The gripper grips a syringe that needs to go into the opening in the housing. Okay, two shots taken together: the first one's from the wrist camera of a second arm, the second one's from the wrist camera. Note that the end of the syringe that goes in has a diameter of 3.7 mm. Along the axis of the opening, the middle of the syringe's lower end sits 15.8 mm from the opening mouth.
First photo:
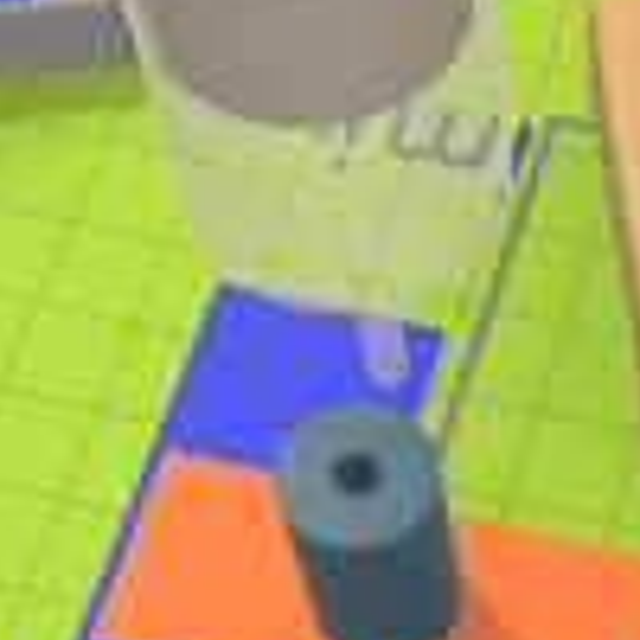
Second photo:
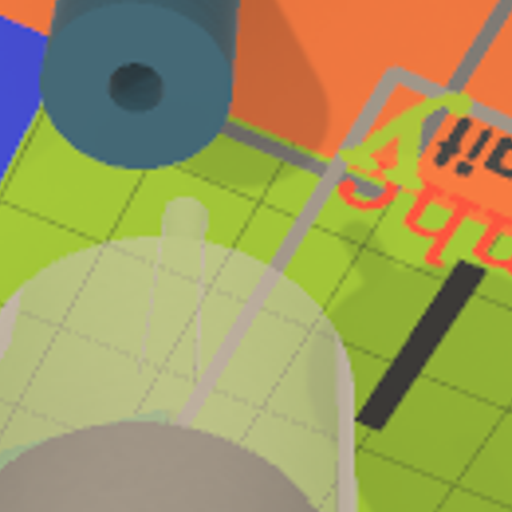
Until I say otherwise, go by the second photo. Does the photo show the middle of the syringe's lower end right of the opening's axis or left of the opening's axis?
Right
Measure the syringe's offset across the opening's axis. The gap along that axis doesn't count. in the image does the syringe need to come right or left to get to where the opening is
left
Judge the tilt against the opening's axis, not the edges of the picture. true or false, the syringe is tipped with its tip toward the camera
false
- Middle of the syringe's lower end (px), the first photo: (389, 371)
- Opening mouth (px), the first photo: (356, 474)
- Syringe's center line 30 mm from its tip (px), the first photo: (334, 106)
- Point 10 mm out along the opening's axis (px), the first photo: (340, 410)
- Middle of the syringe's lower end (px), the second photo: (185, 214)
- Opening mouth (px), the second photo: (136, 88)
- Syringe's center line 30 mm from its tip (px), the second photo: (157, 473)
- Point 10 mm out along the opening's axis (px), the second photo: (125, 157)
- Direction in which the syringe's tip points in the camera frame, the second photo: [0.00, -0.50, 0.86]
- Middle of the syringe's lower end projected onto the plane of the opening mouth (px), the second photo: (197, 101)
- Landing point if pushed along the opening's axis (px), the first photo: (411, 474)
